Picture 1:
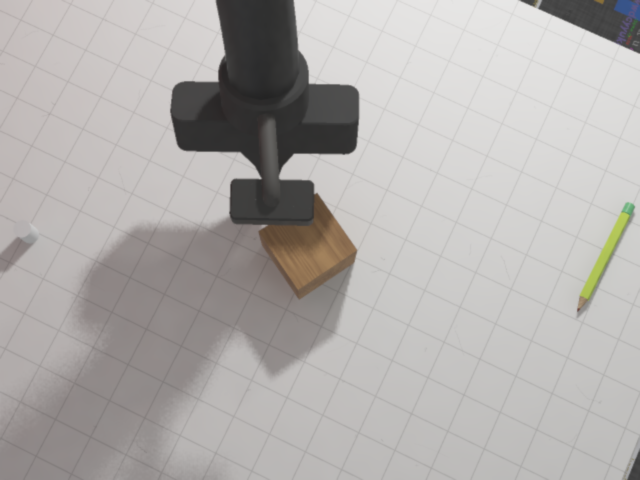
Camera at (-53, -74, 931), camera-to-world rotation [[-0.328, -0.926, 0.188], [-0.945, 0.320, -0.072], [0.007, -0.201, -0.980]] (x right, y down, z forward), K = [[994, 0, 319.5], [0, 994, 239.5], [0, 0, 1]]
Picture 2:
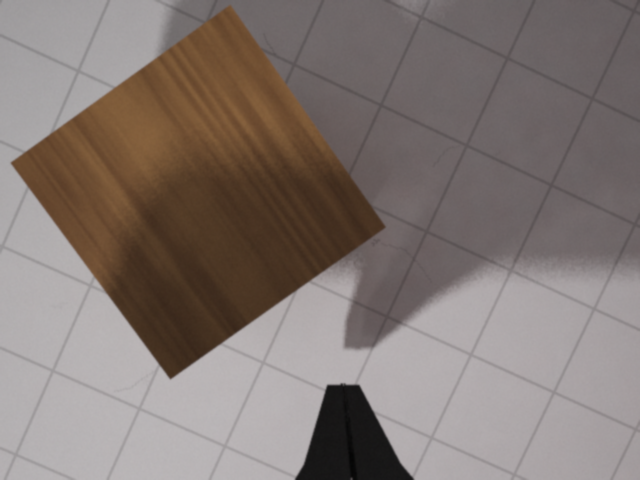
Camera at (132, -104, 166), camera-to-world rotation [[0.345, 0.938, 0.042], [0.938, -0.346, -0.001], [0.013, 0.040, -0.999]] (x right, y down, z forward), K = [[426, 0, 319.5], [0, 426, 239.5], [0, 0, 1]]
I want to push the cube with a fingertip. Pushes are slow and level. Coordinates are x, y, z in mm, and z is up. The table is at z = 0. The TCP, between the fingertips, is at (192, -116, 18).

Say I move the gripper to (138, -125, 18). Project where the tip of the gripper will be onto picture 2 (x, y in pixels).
(265, 258)

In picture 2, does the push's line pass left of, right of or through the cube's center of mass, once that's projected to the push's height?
Through it

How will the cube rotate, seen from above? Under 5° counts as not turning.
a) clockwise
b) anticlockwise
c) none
c
